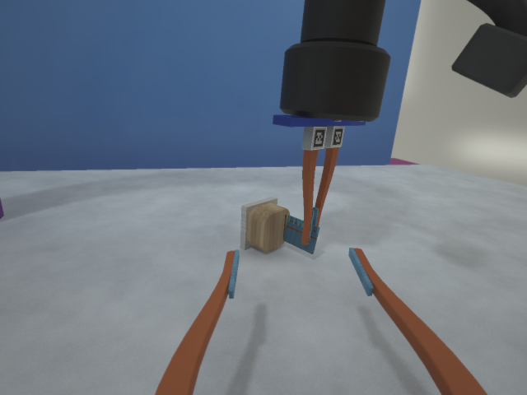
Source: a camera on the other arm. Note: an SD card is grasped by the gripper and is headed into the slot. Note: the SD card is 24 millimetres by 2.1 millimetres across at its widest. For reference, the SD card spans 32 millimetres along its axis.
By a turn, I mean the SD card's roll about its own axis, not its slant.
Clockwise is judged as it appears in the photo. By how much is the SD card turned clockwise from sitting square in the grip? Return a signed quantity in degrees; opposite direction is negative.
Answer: 9
